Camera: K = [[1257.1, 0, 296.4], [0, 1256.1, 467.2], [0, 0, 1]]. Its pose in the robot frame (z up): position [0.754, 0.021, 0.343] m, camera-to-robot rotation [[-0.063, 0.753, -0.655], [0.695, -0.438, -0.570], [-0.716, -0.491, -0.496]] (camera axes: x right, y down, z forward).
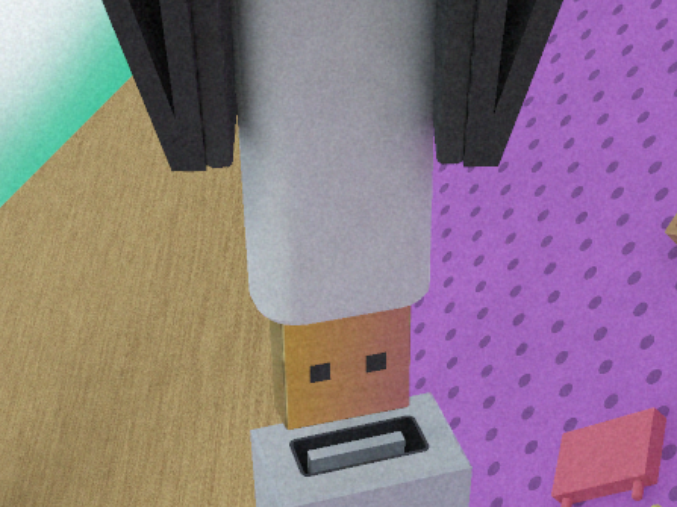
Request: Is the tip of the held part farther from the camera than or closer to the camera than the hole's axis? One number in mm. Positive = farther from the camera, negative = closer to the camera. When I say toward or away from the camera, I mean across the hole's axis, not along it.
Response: -0.6
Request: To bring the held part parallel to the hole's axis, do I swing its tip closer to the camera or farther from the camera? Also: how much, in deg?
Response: farther, 8°
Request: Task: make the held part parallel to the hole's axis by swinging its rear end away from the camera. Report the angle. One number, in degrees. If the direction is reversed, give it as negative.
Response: -8
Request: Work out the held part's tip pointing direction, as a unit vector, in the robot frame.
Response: [0.22, -0.66, -0.72]
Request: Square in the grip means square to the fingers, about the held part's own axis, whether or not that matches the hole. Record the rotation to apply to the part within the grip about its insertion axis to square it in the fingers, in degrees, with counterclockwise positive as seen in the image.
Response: -17°
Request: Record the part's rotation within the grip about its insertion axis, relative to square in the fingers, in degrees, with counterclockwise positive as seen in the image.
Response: +17°
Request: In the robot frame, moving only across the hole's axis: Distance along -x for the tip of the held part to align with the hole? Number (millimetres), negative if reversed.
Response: 0.6
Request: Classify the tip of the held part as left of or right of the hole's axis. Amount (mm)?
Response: left, 1.6 mm
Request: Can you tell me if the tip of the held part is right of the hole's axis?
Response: no
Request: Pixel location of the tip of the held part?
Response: (341, 407)
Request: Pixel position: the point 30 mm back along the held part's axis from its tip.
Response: (335, 93)
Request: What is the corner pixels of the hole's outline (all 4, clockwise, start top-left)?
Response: (291, 442), (410, 417), (427, 448), (304, 475)
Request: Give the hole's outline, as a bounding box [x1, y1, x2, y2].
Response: [291, 417, 427, 475]
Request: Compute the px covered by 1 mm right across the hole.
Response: 10.3
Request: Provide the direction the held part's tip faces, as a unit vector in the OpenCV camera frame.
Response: [0.04, 0.81, 0.59]
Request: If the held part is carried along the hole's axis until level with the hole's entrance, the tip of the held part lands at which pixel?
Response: (342, 449)
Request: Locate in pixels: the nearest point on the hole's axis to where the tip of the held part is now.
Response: (359, 403)
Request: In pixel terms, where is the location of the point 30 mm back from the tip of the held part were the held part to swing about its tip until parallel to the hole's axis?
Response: (338, 115)
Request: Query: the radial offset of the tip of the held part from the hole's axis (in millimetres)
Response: 1.7 mm
